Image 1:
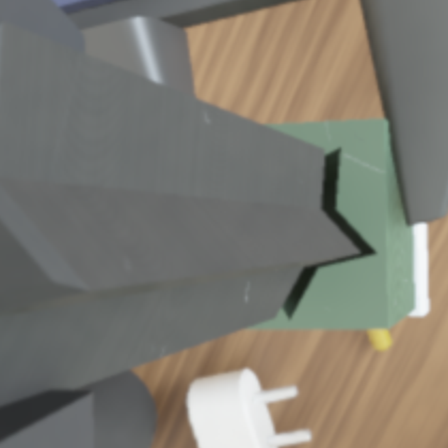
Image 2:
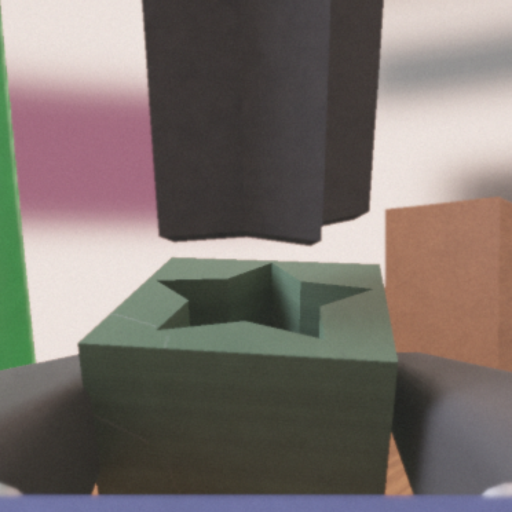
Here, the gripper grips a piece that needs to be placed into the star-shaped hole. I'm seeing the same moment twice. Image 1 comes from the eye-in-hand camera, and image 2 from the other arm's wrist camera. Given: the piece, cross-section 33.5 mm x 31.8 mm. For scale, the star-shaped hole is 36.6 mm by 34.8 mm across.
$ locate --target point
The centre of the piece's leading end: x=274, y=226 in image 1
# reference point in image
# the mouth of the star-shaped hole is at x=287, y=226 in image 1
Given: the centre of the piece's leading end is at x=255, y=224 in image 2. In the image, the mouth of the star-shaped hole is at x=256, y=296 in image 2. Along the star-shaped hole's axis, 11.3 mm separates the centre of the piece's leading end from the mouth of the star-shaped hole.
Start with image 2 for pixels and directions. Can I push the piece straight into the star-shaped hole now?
Yes. It's lined up and straight, so guide it straight in.
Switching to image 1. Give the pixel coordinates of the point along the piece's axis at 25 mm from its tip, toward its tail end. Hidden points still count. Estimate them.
x=240, y=225
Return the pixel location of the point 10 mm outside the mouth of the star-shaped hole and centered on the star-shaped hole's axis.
x=276, y=226
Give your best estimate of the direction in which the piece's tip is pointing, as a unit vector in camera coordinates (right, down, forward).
[0.25, -0.01, 0.97]
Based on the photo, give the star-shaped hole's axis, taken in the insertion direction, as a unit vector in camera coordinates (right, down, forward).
[0.25, -0.01, 0.97]
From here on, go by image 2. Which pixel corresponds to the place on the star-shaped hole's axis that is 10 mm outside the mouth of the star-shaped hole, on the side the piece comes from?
x=255, y=233
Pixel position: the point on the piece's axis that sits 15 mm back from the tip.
x=255, y=117
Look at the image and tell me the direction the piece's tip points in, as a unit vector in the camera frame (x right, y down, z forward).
[0.01, 0.93, 0.37]
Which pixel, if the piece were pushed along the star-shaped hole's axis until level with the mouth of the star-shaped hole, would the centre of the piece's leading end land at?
x=256, y=296
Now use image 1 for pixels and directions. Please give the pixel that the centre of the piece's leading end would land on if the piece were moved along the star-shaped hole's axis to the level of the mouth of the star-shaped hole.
x=287, y=226
